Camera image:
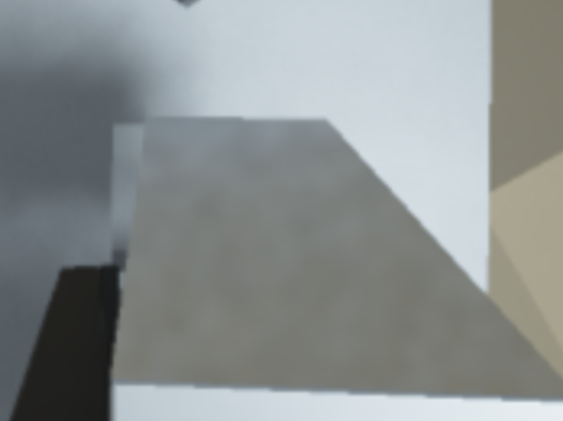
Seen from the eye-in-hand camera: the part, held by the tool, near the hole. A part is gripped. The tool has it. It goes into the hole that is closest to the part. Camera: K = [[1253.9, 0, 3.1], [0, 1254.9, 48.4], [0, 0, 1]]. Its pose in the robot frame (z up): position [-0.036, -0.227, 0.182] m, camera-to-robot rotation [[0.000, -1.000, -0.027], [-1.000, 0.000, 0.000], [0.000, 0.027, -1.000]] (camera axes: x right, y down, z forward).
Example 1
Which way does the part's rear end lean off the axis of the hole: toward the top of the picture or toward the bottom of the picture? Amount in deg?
3 degrees down
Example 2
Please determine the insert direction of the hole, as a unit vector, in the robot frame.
[0.00, 0.00, -1.00]
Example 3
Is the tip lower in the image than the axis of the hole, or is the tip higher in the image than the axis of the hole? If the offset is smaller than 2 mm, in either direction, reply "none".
higher
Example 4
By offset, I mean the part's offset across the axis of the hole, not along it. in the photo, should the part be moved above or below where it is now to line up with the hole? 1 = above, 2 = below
2
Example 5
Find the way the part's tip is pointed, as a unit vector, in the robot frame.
[0.06, -0.13, -0.99]
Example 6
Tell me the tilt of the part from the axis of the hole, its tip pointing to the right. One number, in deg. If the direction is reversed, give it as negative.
8
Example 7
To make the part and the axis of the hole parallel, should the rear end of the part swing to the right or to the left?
right
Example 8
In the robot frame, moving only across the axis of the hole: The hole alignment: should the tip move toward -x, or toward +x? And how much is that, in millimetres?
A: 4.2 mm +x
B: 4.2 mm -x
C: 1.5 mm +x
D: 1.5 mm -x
B
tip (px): (234, 204)
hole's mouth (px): (186, 197)
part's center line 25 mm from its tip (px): (250, 267)
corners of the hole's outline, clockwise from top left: (112, 123), (260, 123), (259, 271), (112, 271)
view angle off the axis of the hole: 12 degrees
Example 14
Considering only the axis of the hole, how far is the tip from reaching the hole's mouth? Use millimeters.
Hard to tell from nearly end-on: roughly 28 to 45 mm. A look from the side would help.
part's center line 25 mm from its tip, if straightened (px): (291, 251)
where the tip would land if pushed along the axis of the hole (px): (186, 165)
